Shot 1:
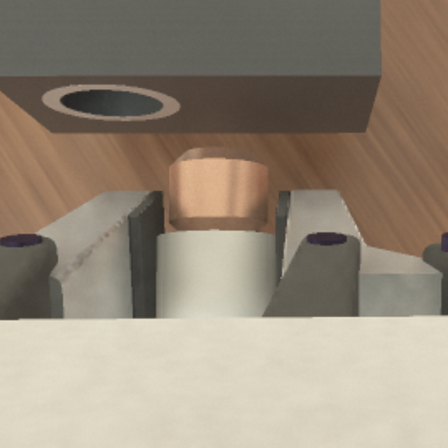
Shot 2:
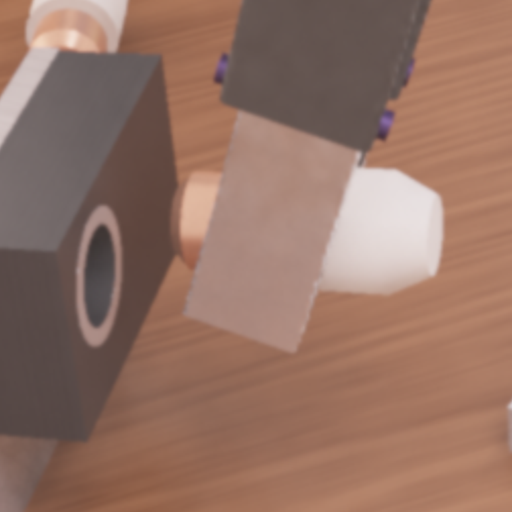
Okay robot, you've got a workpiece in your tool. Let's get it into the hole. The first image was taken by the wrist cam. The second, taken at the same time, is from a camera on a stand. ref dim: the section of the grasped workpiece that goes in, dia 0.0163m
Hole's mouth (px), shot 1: [112, 103]
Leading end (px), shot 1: [219, 154]
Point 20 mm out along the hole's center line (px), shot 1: [109, 222]
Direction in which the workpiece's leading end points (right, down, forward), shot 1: [-0.01, -0.99, 0.12]
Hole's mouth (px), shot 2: [99, 276]
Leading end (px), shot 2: [180, 219]
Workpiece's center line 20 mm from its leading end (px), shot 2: [298, 227]
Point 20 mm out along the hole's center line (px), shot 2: [220, 284]
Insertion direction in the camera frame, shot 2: [-0.97, -0.07, 0.22]
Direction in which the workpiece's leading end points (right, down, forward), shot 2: [-0.97, -0.07, 0.22]
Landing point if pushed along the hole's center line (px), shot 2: [130, 216]
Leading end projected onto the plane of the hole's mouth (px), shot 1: [219, 104]
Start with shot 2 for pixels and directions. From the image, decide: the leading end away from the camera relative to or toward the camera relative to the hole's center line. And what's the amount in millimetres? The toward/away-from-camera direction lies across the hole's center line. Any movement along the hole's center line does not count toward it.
Away, 14.8 mm
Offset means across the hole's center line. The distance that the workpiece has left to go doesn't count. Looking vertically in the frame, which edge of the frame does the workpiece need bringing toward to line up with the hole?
The bottom edge
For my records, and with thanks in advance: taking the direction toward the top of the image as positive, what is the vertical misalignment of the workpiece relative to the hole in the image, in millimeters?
+9.9 mm
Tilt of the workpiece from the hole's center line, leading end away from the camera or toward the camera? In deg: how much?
0 degrees
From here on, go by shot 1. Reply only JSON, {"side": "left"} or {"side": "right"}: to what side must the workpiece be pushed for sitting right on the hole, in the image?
{"side": "left"}
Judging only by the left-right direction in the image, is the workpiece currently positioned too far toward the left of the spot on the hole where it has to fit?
No
